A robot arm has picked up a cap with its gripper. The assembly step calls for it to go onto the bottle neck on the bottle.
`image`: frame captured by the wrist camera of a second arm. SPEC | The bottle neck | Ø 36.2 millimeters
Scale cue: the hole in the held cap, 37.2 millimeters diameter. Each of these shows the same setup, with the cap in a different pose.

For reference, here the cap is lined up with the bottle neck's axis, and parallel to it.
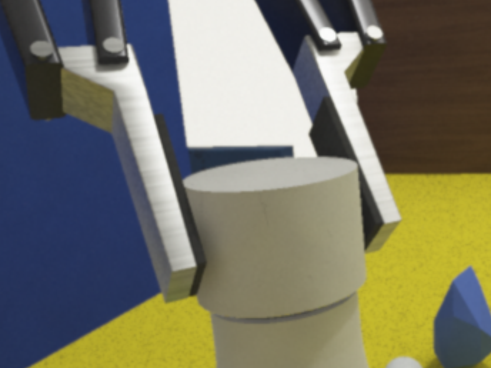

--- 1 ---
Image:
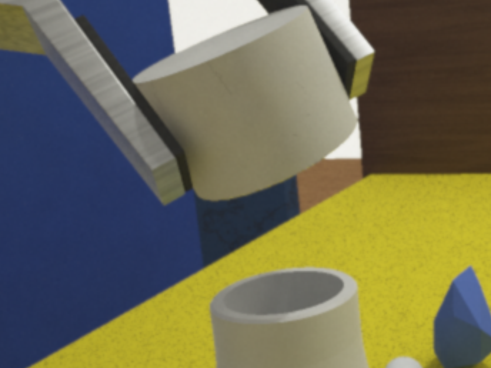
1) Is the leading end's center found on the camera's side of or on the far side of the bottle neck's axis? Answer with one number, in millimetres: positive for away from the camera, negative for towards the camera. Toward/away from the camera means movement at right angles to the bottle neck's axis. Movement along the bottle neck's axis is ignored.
-2.3
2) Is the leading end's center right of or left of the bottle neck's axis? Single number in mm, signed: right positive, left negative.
1.9
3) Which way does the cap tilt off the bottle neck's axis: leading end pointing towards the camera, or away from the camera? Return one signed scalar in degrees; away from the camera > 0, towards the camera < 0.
8
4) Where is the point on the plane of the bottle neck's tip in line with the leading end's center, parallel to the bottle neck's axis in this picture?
[292, 293]
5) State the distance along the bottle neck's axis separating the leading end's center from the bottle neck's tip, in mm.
35.4

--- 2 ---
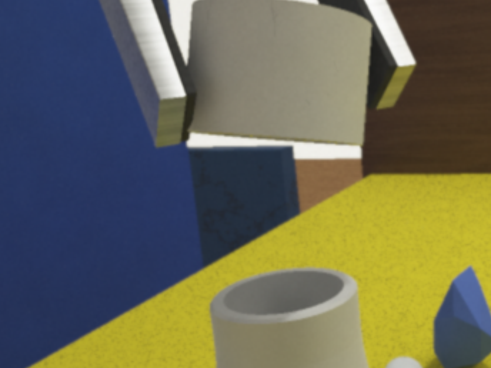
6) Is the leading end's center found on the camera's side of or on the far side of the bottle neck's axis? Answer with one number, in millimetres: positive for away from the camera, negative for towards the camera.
-3.7
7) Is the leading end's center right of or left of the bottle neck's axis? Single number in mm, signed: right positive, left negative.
1.5
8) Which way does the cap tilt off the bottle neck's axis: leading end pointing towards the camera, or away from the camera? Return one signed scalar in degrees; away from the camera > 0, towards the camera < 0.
-8
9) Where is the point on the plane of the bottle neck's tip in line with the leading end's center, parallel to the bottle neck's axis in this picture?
[291, 295]
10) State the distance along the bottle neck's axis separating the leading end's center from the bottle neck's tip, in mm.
39.1

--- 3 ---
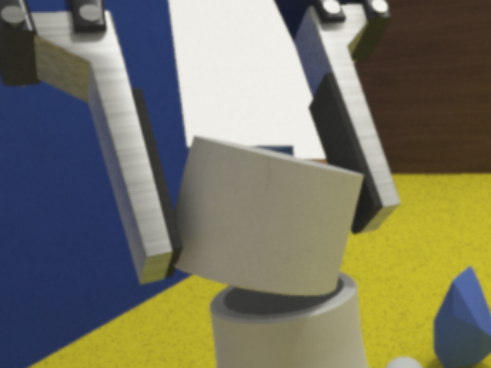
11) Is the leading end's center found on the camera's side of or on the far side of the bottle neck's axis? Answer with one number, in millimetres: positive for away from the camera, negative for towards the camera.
-2.5
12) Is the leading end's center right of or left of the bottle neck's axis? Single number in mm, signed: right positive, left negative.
-7.2
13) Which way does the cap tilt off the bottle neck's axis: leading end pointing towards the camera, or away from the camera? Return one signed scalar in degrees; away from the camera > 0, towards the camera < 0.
-6
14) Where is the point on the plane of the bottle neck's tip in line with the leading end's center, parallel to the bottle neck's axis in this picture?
[255, 299]
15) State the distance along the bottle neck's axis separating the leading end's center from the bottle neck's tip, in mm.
7.3

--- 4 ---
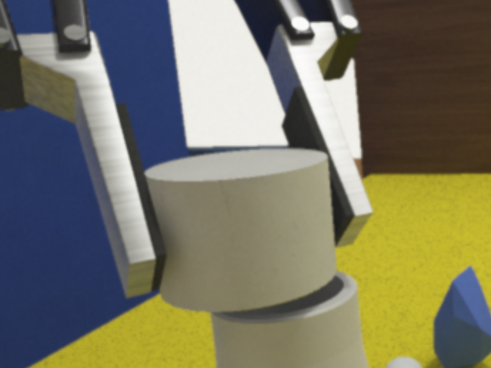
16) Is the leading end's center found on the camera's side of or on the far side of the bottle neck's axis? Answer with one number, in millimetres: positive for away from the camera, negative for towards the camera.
-2.0
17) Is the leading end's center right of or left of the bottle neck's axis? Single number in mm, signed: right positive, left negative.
-7.6
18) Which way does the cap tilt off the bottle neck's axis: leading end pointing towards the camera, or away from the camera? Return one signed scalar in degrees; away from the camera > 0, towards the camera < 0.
0
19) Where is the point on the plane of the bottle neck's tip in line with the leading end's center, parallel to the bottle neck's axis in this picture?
[253, 298]
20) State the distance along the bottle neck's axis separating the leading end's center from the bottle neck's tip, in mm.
5.1

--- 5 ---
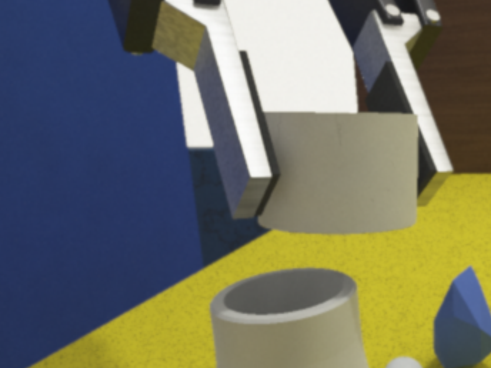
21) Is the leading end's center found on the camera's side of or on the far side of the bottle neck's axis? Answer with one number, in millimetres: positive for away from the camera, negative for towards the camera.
9.6
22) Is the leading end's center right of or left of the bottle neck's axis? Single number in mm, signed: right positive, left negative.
15.4
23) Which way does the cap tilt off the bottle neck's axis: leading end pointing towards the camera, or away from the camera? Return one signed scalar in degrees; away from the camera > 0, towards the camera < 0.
-6
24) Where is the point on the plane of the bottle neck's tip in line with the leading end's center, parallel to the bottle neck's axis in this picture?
[343, 271]
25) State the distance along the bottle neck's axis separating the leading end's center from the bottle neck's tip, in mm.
13.8

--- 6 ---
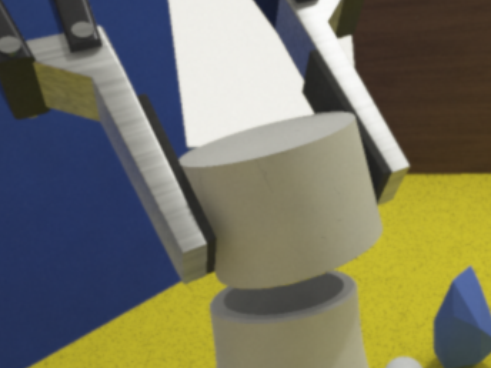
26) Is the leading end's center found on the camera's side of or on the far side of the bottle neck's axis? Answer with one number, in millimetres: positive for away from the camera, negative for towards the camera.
-2.8
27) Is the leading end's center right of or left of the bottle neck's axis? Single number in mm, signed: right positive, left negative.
5.0
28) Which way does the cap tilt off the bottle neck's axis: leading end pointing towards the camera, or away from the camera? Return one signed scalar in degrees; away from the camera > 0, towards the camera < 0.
3
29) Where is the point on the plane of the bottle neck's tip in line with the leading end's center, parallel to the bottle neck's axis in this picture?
[305, 292]
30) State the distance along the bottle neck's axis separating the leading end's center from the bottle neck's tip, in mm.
11.3
